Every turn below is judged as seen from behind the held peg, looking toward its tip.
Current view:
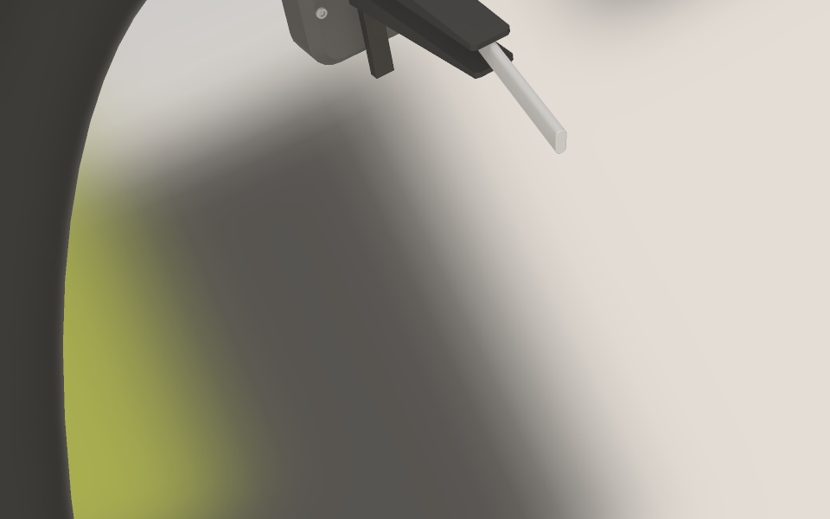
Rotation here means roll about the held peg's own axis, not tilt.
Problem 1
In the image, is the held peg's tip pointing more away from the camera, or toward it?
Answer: Toward
